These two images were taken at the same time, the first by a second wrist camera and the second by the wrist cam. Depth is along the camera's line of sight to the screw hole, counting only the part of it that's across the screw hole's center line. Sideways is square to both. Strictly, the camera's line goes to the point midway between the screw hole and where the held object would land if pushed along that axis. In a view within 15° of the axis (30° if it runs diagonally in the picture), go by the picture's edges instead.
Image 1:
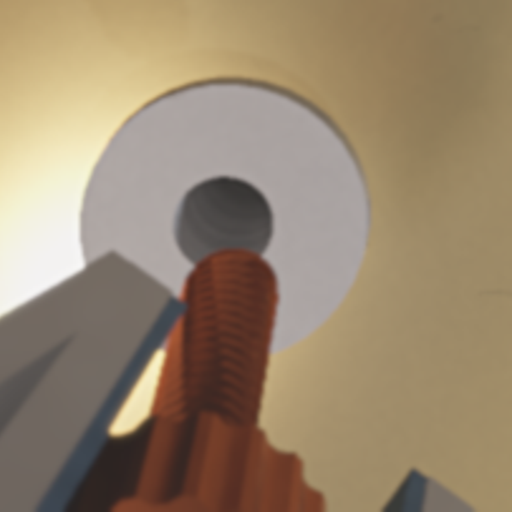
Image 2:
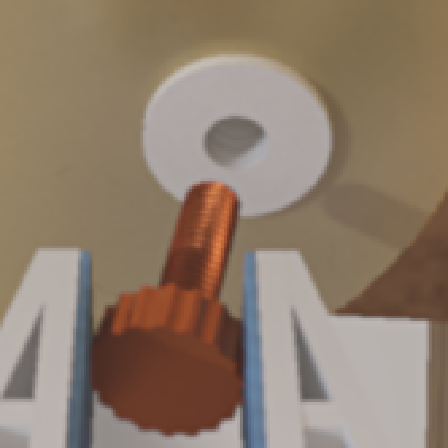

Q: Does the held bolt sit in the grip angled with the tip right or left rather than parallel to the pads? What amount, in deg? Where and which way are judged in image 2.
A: Right, 11°
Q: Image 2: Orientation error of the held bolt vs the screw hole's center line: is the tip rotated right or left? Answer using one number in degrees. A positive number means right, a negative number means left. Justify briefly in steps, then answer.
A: Tip at (212, 202)
20 mm back along its center line: (175, 342)
If it were straight, that would be at (200, 344)
The difference has a component of 25.7 px left
At about 11.04 px/mm, that's 25.7 / 11.04 = 2.3 mm
Its rear end leans asin(2.3 / 20) = 7° that way, so its tip points right
Final answer: +7
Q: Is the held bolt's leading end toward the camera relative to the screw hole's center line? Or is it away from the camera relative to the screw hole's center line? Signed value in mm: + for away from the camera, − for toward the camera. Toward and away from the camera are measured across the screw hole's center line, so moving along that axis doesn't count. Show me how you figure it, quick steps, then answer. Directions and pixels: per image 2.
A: Image 2: tip at (212, 202), screw hole at (236, 143)
Image 1: tip at (231, 290), screw hole at (223, 225)
Let g be the gap along the axis, d the offset away from image 2's camera, and s the offset to the right in image 2
s ≈ -1.9 mm
In image 2 it looks 5.8 mm out along the axis: 0.6 g + 0.8 d + 0.01 s = 5.8
In image 1 it looks 3.1 mm out along the axis: 0.49 g - 0.85 d - 0.18 s = 3.1
Solving: g = 7.9 mm, d = 1.3 mm
Final answer: +1.3
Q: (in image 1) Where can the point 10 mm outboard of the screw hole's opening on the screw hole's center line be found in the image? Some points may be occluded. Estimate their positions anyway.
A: (183, 309)
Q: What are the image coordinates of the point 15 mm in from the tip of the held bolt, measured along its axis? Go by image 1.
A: (191, 473)
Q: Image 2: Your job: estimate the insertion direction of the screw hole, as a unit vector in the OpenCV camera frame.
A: [0.08, -0.75, 0.65]
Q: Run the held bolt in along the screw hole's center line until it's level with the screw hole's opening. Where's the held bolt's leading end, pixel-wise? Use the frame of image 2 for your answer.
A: (216, 153)
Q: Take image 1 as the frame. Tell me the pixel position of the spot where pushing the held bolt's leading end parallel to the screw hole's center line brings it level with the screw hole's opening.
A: (258, 225)
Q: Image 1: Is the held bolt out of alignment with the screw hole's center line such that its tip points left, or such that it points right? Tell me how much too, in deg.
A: Left, 7°
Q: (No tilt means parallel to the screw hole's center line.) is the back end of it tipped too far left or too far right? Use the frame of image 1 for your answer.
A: right
